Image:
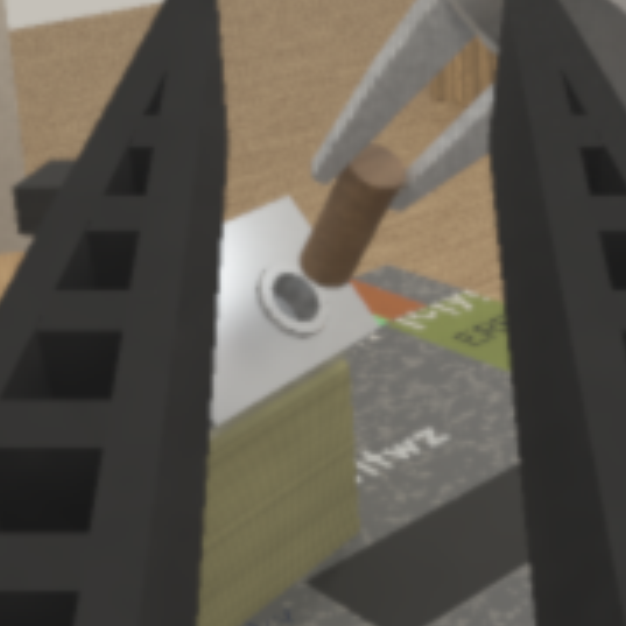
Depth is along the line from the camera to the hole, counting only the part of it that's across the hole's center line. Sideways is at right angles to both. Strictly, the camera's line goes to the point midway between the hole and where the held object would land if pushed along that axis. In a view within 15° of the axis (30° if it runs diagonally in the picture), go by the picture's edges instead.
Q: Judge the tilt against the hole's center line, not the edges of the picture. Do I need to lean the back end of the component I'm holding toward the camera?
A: No.
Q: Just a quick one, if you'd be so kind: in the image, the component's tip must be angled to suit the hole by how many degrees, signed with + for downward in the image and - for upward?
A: -14.5°
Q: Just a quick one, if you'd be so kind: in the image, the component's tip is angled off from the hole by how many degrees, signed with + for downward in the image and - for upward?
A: +14.5°
